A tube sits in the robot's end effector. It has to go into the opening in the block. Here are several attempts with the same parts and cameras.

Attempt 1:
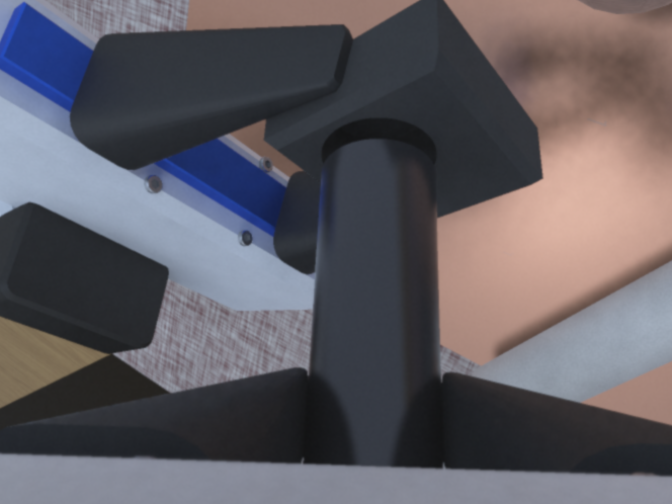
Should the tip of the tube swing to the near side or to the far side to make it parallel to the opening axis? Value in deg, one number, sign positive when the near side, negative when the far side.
0

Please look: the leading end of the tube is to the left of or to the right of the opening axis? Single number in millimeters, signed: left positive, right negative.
0
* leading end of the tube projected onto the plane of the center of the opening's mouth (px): x=378, y=157
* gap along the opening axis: 5 mm

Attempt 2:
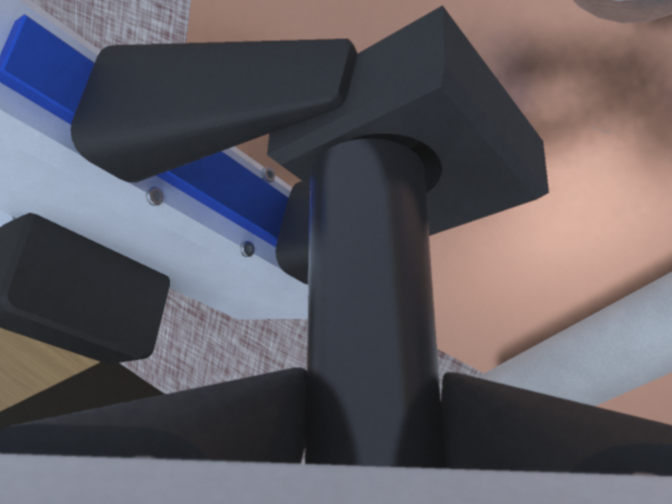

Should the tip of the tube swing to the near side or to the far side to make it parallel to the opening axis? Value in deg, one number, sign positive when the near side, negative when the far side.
0

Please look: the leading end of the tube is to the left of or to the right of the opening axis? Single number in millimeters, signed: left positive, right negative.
+3
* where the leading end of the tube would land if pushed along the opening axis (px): x=367, y=171
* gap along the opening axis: 1 mm

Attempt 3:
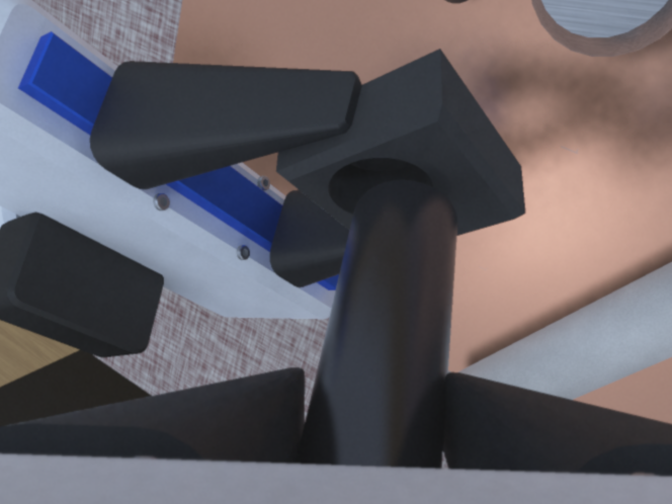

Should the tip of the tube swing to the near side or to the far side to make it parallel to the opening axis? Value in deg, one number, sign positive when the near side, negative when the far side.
+17

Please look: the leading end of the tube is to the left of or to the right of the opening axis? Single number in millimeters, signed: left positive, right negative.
-6
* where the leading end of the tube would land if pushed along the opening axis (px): x=404, y=191
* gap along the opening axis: 8 mm

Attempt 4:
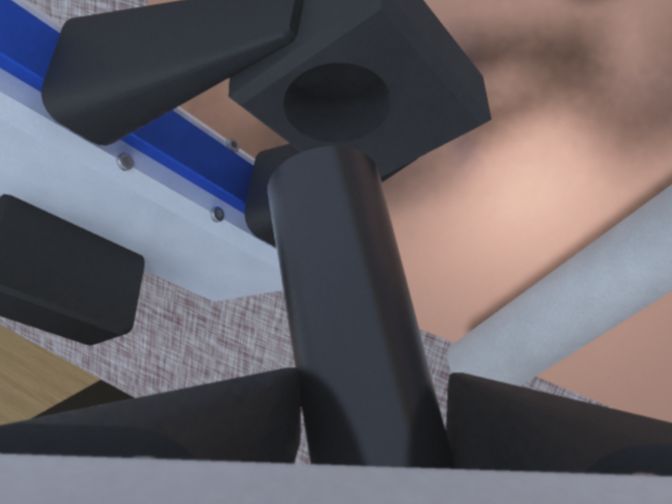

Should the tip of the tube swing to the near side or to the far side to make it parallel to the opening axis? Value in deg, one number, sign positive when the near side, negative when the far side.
0

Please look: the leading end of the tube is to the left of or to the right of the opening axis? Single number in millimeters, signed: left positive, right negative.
+4
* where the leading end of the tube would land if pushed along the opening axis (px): x=320, y=106
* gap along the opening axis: 22 mm

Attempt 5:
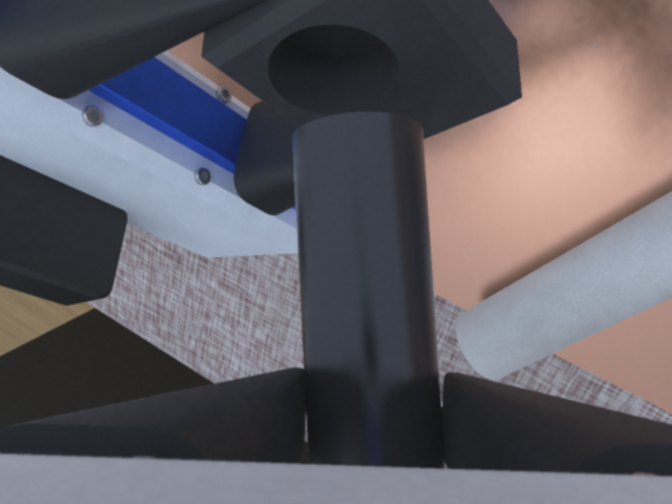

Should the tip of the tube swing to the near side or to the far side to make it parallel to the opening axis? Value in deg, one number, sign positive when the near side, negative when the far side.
-16

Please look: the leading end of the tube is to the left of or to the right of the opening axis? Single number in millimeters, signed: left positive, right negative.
-5
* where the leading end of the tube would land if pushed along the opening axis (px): x=358, y=81
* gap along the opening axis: 12 mm

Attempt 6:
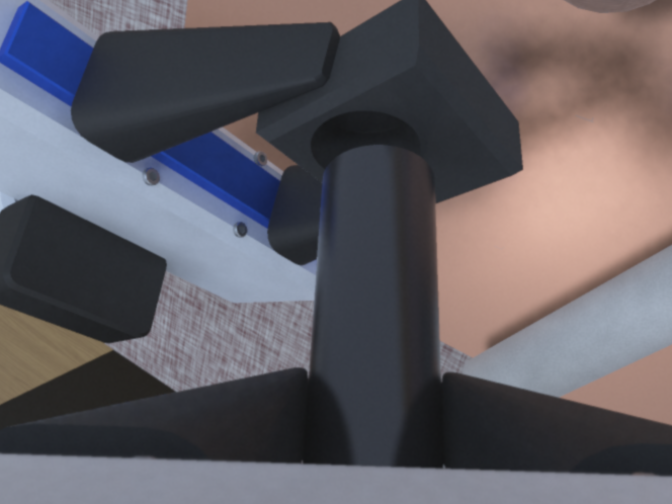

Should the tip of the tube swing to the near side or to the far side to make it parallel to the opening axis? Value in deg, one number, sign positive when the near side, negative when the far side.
+3

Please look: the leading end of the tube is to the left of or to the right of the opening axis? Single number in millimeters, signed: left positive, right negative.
-3
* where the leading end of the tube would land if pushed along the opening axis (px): x=379, y=143
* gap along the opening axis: 11 mm

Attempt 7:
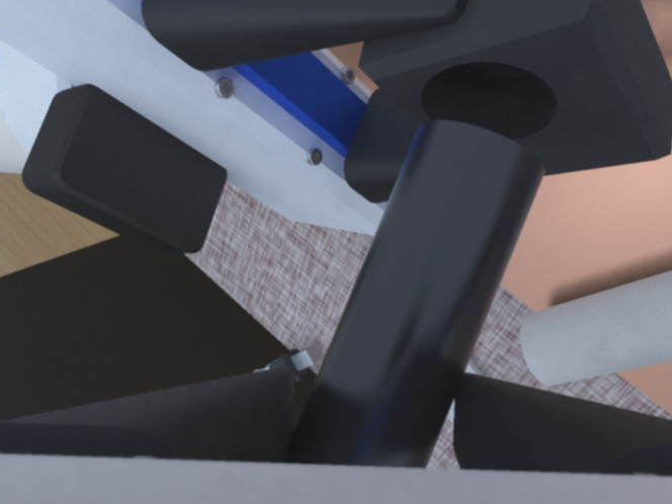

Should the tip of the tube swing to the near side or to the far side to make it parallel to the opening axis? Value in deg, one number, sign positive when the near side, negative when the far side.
-11

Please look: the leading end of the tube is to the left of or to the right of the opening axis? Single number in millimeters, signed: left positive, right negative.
0
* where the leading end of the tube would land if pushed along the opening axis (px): x=487, y=105
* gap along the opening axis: 10 mm

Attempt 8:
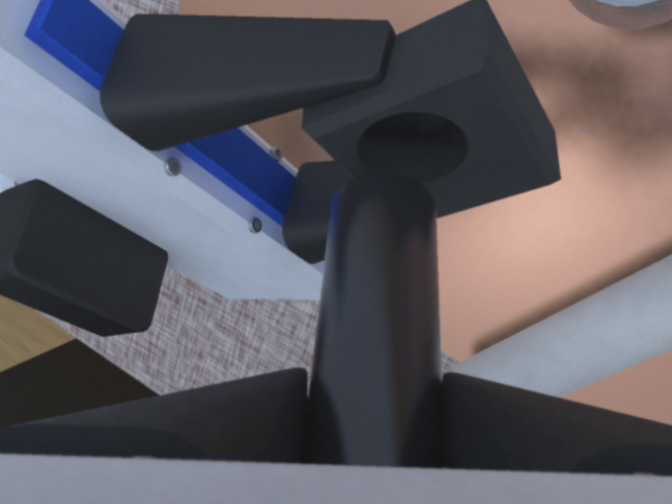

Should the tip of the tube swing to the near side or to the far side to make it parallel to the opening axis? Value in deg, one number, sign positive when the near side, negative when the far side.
+14

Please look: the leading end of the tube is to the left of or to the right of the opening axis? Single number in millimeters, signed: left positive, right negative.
+6
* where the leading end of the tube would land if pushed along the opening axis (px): x=383, y=173
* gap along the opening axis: 11 mm
